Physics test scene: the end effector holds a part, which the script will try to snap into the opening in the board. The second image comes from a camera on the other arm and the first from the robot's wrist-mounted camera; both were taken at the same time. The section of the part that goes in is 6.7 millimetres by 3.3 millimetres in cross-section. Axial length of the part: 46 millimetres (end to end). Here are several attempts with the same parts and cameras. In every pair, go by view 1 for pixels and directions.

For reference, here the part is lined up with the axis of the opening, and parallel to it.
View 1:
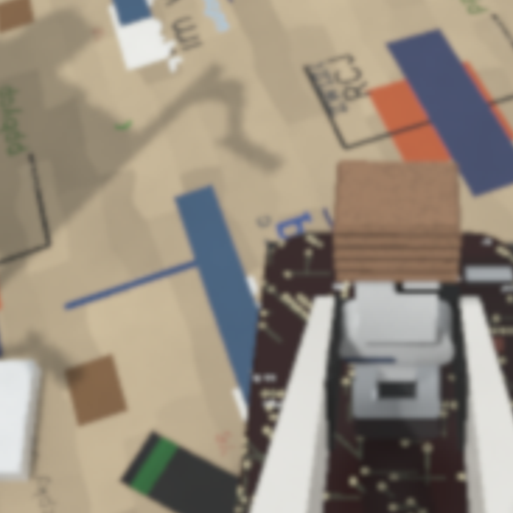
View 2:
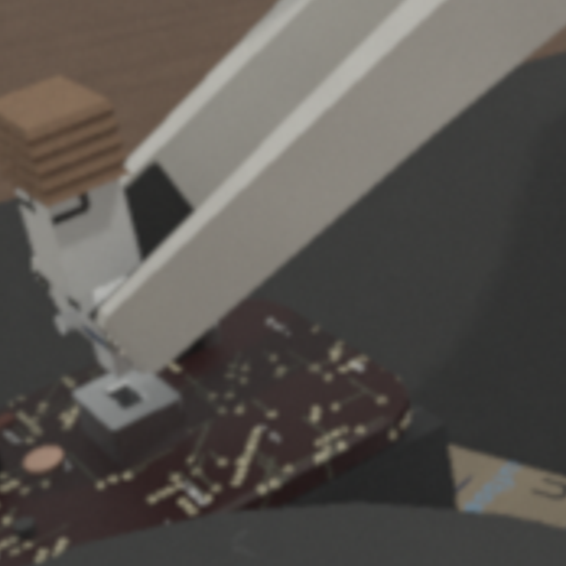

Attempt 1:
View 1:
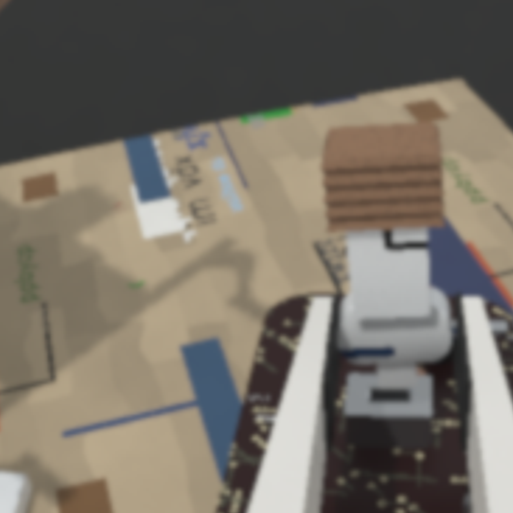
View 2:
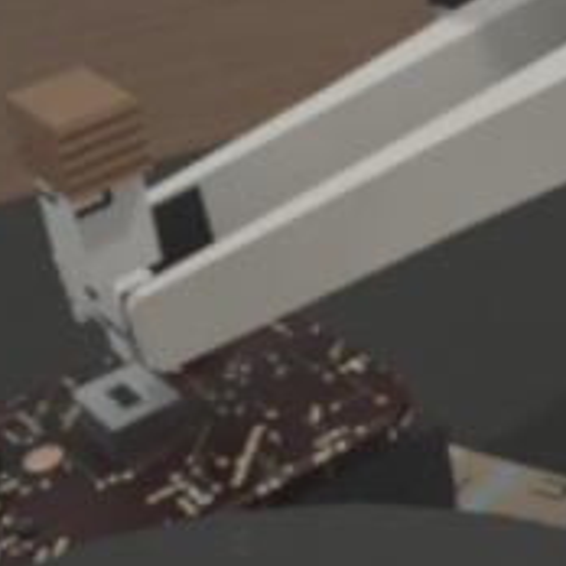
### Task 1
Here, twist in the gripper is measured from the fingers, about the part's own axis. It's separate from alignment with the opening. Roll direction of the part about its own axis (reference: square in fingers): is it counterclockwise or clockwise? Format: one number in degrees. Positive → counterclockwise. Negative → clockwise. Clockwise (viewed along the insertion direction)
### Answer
0

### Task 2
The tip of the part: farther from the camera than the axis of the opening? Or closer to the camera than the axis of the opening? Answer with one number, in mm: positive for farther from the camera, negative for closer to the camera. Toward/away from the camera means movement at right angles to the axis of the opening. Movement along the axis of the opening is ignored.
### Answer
-3.3

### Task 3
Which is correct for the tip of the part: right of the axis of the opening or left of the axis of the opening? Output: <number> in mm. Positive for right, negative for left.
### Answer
1.6
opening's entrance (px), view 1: [389, 394]
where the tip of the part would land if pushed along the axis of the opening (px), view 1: [397, 406]
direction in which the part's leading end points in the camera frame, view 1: [0.06, 0.87, 0.49]
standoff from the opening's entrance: 5.3 mm

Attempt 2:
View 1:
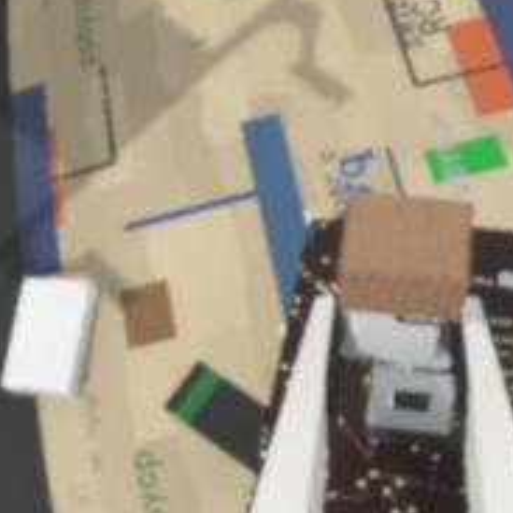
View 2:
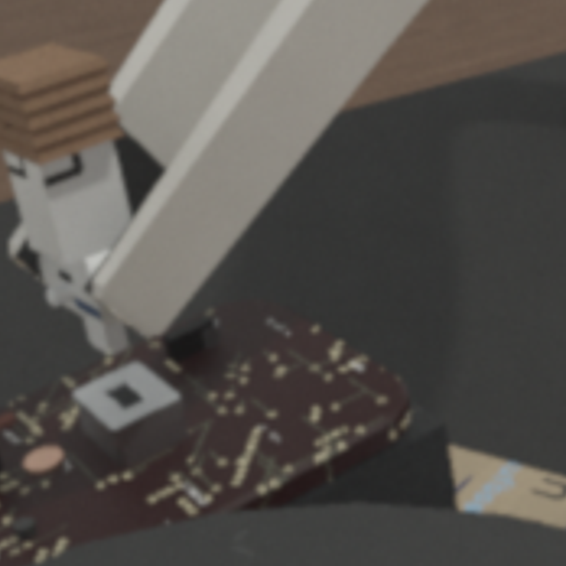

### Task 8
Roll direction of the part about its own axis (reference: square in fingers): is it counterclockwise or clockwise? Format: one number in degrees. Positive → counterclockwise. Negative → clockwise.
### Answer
-5

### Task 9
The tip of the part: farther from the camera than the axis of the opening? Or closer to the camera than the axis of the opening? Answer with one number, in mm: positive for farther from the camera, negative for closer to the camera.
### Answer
2.0

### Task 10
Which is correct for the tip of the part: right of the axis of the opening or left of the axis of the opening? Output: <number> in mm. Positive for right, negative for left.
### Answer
-3.1
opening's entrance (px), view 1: [411, 399]
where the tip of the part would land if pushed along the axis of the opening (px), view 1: [394, 390]
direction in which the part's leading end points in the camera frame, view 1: [-0.04, 0.49, 0.87]
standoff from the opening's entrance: 11.2 mm

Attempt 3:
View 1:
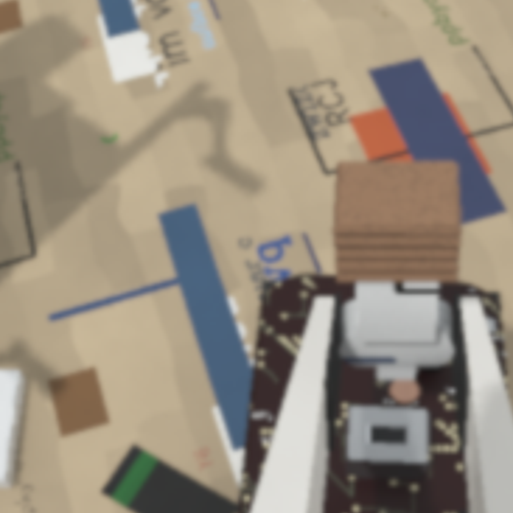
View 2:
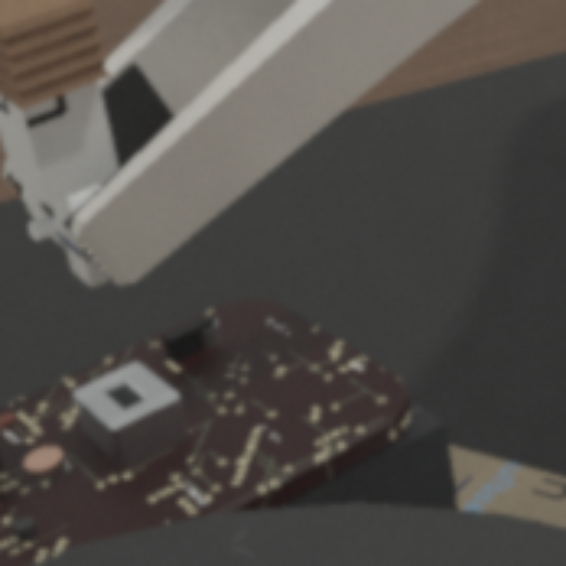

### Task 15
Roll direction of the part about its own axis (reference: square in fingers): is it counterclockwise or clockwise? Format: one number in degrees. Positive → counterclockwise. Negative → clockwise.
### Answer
0

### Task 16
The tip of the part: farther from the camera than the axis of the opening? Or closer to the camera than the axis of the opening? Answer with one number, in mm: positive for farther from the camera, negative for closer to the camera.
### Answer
0.1
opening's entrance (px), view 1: [388, 433]
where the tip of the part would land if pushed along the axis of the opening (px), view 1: [388, 433]
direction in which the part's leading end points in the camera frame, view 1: [0.00, 0.66, 0.76]
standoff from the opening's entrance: 21.8 mm

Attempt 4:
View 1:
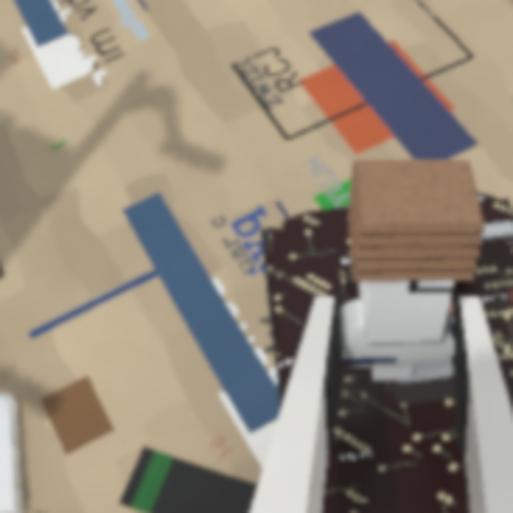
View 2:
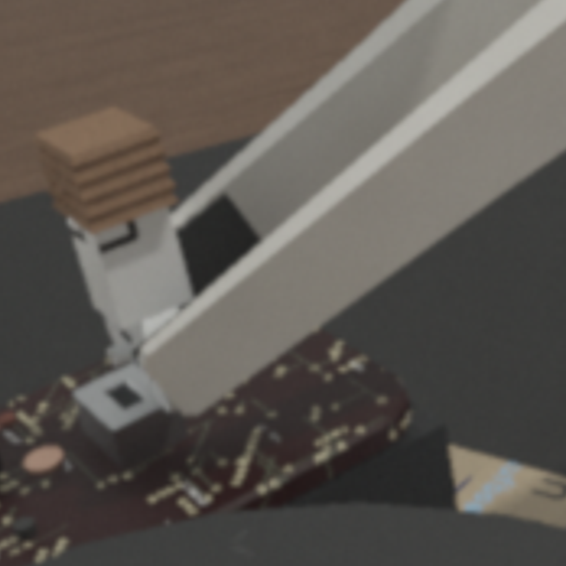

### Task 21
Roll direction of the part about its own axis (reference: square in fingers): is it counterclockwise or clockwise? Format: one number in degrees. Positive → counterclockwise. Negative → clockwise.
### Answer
6

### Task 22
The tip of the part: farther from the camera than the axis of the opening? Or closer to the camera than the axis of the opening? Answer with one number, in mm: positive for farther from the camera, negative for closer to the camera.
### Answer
-5.7

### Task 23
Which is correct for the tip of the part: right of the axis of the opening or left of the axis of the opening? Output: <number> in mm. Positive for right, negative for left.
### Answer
-7.8
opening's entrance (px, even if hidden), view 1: [434, 349]
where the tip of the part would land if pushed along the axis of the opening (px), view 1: [390, 374]
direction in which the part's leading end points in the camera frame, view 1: [-0.08, 0.66, 0.75]
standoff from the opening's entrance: 0.4 mm
